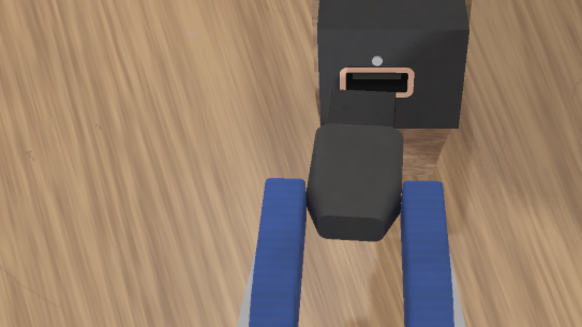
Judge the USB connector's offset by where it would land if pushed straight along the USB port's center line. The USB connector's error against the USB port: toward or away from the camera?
Toward
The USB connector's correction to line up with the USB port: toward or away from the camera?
Away
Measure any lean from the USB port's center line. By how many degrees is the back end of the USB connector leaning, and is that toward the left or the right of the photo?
3°, toward the left.
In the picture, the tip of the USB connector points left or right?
right
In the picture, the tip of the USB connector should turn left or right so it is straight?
left
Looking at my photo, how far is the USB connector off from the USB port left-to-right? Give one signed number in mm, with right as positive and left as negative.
-3 mm
